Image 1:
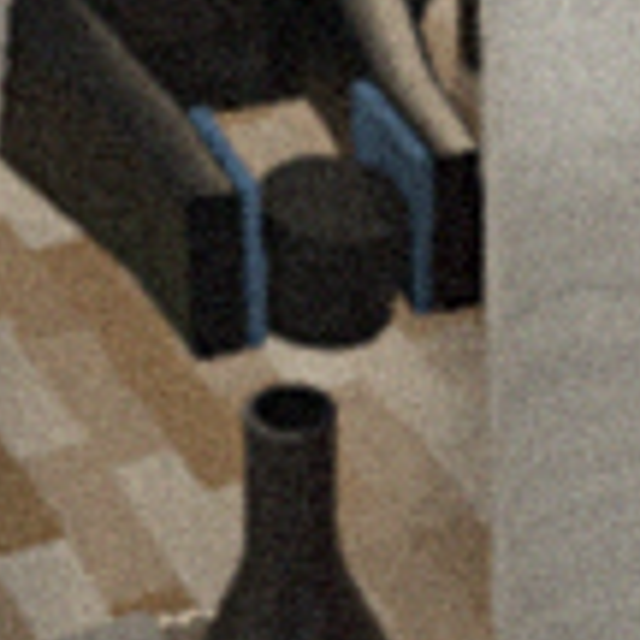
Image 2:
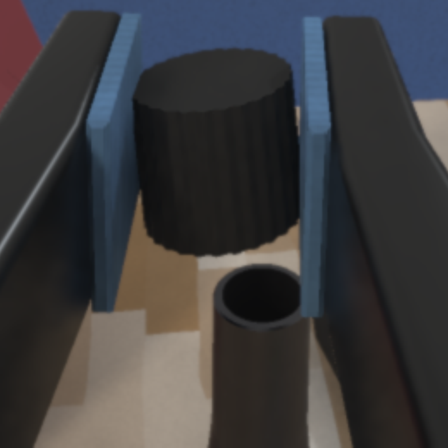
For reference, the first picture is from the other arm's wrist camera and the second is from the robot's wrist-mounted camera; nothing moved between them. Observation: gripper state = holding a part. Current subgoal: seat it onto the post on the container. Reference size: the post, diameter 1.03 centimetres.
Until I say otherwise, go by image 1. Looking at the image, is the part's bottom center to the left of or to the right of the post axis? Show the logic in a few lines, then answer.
Bottom at (317, 305), post at (289, 408)
Gap along the axis ≈ 10.8 mm
Pushed straight on, it lands at (318, 390)
Its miss has a component of 29.3 px right
Scale that way ≈ 9.33 px/mm
Offset = 29.3 / 9.33 = 3.1 mm
Answer: right
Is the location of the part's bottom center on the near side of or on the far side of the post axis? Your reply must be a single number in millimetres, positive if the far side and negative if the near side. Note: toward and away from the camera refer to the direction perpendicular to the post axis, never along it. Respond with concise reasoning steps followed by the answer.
Image 1: bottom at (317, 305), post at (289, 408)
Image 2: bottom at (224, 211), post at (262, 294)
Let g be the gap along the axis, d the offset away from image 1's camera, and s the offset to the right in image 1
s ≈ 3.1 mm
In image 1 it looks 10.7 mm out along the axis: 0.81 g + 0.58 d = 10.7
In image 2 it looks 7.3 mm out along the axis: 0.79 g - 0.58 d + 0.18 s = 7.3
Solving: g = 10.9 mm, d = 3.2 mm
Answer: 3.2
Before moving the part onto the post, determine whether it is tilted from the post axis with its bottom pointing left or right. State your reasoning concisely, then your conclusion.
Bottom at (317, 305)
10 mm back along its center line: (329, 227)
If it were straight, that would be at (316, 224)
The difference has a component of 12.9 px right
At about 9.58 px/mm, that's 12.9 / 9.58 = 1.3 mm
Its upper end leans asin(1.3 / 10) = 7° that way, so its bottom points left
Answer: left
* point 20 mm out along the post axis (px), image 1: (286, 248)
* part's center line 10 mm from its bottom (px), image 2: (215, 115)
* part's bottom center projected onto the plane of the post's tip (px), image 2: (223, 307)
